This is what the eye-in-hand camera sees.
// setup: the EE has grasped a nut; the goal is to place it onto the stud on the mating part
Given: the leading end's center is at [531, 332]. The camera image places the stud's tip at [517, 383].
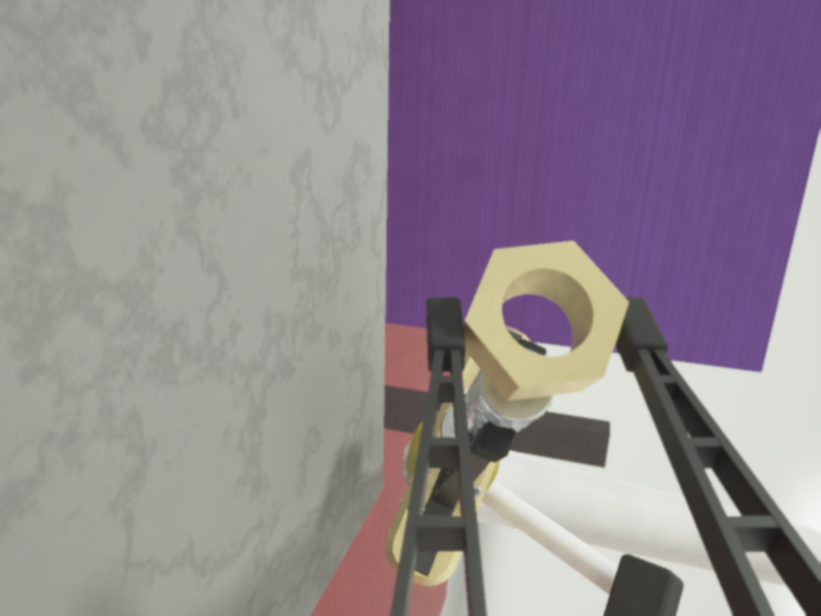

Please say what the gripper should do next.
Shift the nut 2.6 mm left and 11.2 mm down in the image. Then guide it straight on.
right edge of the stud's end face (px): [553, 383]
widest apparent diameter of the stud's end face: 73 px
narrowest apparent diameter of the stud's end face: 68 px
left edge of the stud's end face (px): [481, 382]
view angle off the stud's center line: 16 degrees
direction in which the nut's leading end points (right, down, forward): [-0.02, 0.31, 0.95]
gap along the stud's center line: 7.0 mm
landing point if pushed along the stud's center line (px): [525, 340]
